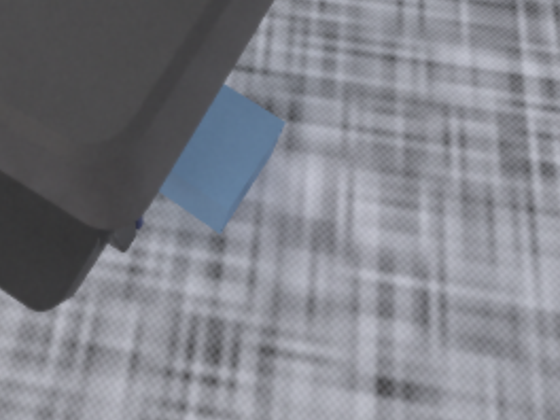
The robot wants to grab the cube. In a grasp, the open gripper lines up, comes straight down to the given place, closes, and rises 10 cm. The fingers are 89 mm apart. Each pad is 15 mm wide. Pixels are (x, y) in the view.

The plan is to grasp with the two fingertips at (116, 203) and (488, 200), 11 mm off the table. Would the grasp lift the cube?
No.
